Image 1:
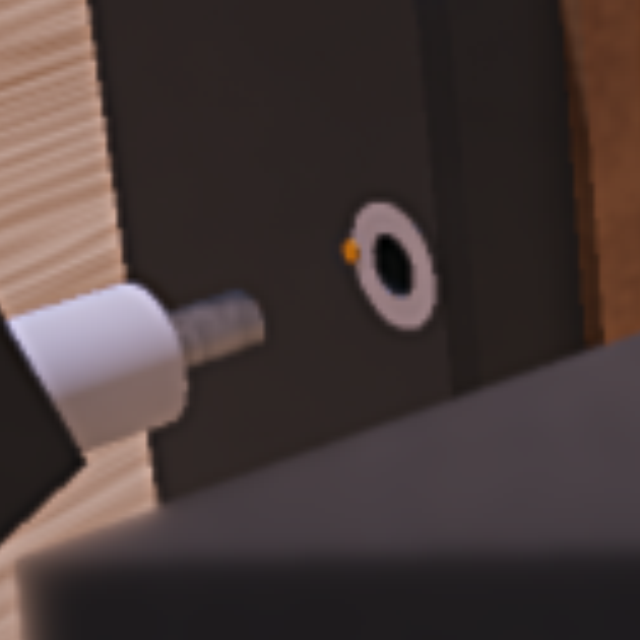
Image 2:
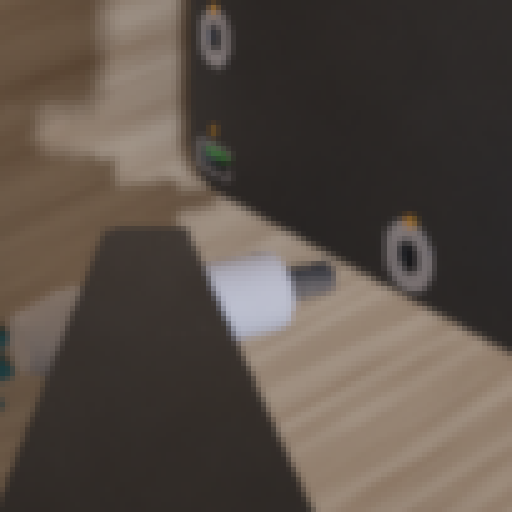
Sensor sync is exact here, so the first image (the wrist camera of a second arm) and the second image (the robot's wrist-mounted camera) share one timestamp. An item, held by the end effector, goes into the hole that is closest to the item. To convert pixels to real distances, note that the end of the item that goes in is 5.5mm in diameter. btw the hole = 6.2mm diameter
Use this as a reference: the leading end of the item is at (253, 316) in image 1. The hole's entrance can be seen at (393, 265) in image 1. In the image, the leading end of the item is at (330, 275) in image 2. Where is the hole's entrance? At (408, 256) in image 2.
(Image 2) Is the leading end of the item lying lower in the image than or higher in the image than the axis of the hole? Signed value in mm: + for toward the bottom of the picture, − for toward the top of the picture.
0
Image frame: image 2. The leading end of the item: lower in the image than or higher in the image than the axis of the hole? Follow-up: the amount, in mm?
0 mm
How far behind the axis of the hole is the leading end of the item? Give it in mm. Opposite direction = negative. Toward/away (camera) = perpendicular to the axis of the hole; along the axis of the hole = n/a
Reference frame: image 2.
0
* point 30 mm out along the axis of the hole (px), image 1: (104, 364)
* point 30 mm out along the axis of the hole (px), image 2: (250, 294)
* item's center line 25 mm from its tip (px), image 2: (188, 308)
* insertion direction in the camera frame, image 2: [0.88, -0.12, 0.47]
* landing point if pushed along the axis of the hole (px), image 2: (407, 256)
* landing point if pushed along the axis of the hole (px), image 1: (394, 268)
